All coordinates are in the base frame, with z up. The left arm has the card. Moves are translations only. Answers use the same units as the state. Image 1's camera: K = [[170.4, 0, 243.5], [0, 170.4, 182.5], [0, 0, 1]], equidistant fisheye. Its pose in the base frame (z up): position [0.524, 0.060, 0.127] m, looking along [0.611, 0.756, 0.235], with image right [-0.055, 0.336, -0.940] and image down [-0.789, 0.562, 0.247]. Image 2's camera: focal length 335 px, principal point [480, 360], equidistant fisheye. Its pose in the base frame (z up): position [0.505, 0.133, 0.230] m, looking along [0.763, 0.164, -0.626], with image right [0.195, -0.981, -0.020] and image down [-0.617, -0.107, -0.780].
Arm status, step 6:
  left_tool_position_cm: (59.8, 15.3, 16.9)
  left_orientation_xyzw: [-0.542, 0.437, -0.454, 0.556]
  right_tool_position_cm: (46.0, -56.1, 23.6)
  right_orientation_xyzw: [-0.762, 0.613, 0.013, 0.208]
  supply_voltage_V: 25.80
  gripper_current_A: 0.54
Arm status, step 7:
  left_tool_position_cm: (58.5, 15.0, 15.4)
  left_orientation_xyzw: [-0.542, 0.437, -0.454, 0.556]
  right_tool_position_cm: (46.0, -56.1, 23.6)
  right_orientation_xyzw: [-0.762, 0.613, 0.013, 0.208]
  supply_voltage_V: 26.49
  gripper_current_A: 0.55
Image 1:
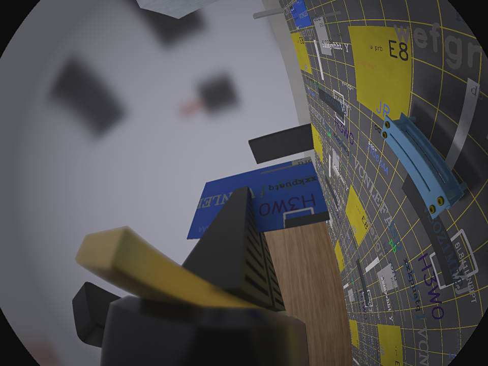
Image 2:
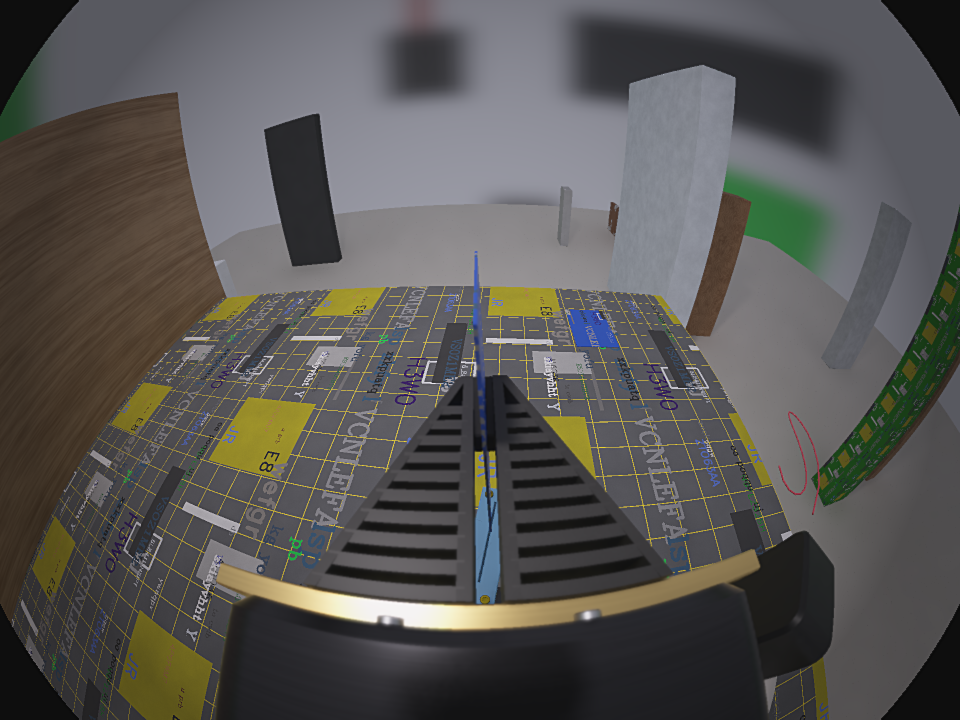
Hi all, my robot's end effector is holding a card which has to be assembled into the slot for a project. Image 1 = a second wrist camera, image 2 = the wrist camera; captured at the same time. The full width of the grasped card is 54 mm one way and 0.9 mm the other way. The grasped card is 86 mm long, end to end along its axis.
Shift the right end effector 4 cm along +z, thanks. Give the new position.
(46.0, -56.1, 27.6)

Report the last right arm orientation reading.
[-0.762, 0.613, 0.013, 0.208]
